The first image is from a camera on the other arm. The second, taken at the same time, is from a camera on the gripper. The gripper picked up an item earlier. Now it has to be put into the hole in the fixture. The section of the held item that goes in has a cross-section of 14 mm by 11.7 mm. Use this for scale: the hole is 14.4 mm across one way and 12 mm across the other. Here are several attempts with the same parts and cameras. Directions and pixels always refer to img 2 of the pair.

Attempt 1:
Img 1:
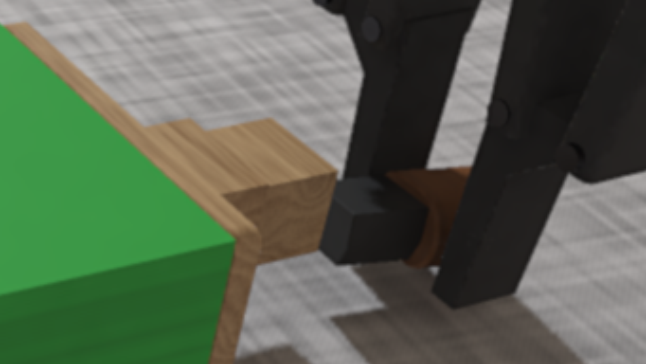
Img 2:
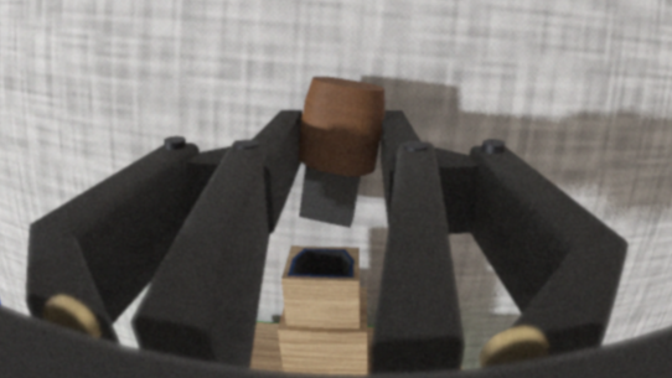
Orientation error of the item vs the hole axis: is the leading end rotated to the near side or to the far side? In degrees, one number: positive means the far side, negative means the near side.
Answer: -1
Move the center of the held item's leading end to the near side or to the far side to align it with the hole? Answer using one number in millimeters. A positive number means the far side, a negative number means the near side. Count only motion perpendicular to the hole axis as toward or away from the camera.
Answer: -10.4
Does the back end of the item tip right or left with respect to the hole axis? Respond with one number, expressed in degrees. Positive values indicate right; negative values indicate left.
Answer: 9
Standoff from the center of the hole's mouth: 9.2 mm

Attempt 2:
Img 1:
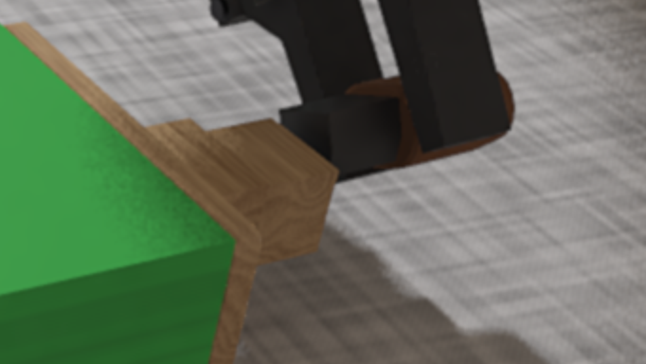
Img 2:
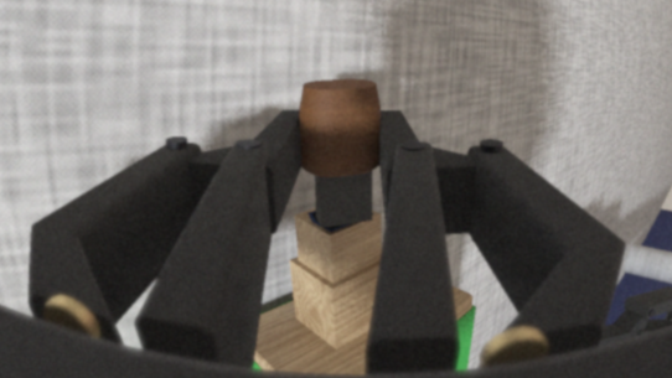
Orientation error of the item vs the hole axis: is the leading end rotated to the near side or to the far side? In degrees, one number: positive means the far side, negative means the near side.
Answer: 1
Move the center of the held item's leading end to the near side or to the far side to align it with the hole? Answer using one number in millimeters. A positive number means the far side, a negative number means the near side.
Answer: 6.6
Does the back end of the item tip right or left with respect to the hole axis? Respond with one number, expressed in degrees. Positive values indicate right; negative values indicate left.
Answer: 1
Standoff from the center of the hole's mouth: 3.2 mm

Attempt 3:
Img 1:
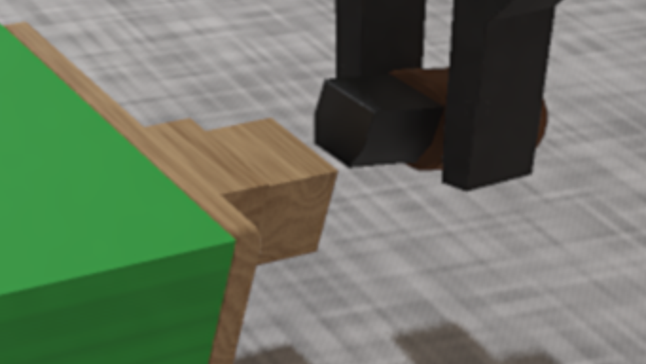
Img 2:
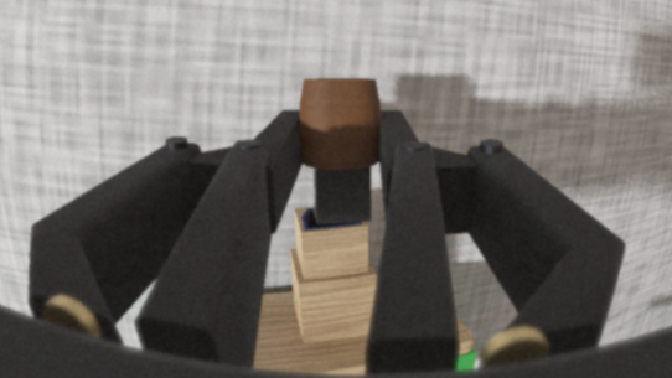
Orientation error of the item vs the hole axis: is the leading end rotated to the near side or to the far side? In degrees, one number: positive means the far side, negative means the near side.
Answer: -7
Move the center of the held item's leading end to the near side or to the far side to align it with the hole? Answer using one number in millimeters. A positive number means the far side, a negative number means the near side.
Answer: 10.9
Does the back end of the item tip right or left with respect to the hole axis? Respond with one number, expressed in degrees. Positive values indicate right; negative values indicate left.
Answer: 0
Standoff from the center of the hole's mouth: 5.6 mm

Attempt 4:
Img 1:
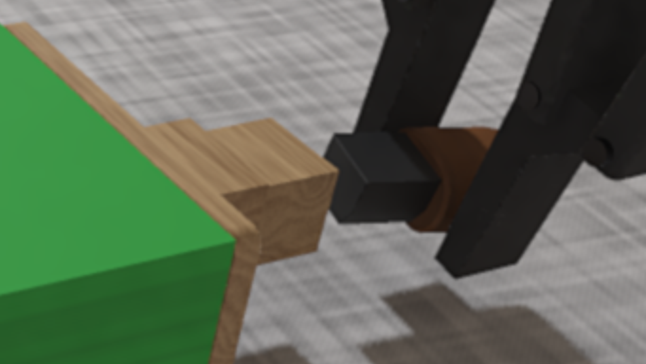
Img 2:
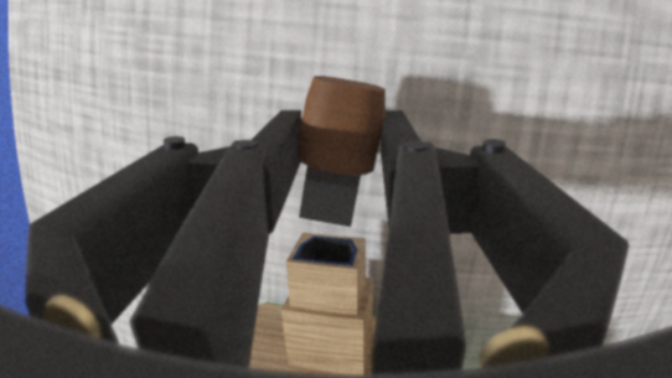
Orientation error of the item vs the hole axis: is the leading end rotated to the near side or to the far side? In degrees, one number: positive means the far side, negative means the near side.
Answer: -3
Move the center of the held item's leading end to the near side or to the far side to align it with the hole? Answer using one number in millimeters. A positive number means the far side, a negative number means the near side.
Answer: -2.3
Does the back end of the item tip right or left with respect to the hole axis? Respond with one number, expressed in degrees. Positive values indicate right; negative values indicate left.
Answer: 10
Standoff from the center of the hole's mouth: 10.3 mm

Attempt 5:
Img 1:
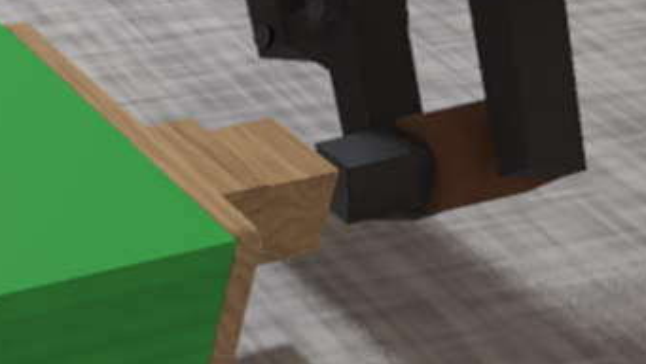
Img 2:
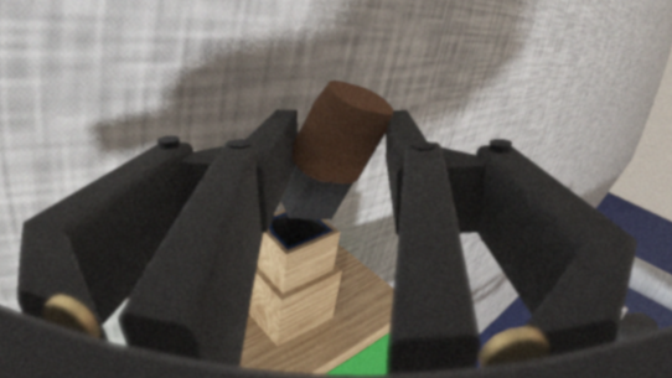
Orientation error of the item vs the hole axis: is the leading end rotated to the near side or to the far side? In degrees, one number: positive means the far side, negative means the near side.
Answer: 0
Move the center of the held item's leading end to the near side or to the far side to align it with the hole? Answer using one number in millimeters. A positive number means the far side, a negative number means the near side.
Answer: -1.8
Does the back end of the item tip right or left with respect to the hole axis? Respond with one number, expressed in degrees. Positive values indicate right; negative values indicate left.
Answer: 17
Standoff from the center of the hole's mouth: 6.8 mm
